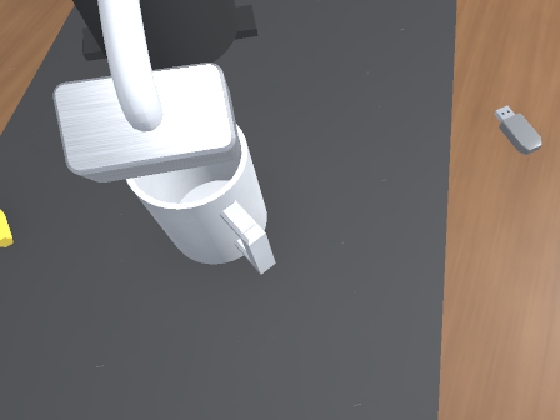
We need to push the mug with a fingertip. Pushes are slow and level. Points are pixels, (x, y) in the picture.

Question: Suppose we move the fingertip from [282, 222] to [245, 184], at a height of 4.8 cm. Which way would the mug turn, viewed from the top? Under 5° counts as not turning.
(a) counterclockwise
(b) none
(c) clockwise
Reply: a
